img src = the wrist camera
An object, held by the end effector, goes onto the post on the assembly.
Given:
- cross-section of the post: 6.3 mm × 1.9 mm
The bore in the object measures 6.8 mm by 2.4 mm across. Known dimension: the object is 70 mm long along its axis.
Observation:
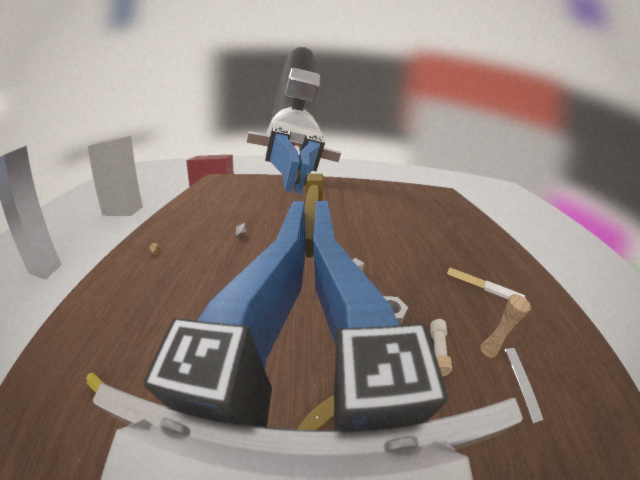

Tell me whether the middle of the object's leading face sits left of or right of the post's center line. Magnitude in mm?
10.1 mm right

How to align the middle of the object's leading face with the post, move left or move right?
Left
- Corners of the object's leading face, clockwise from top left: [308, 173], [323, 173], [322, 193], [308, 193]

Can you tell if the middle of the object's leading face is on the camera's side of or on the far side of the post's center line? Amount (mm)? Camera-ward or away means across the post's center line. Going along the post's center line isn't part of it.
4.1 mm to the far side

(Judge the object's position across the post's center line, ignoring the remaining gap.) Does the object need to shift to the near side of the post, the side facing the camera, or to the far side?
near

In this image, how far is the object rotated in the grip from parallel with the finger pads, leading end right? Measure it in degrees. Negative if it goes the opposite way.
0

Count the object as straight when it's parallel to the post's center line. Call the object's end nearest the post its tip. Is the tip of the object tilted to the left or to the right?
The tip is tilted to the right.

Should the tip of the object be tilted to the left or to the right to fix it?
The tip should be tilted to the left.

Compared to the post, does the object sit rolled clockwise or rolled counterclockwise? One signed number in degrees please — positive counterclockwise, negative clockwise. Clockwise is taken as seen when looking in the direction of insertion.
15

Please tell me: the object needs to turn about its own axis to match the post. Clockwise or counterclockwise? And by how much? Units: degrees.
15° clockwise
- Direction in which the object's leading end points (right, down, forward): [0.01, -0.53, 0.85]

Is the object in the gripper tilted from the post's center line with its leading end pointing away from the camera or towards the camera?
Away

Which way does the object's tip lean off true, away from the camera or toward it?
Away
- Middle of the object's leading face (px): [315, 183]
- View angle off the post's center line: 22°

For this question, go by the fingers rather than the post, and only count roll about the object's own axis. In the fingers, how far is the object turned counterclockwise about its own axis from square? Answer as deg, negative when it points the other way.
-1
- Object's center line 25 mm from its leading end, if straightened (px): [320, 201]
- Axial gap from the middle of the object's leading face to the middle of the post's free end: 1.0 mm
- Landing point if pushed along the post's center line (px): [315, 182]
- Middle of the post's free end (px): [298, 179]
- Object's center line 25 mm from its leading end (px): [313, 199]
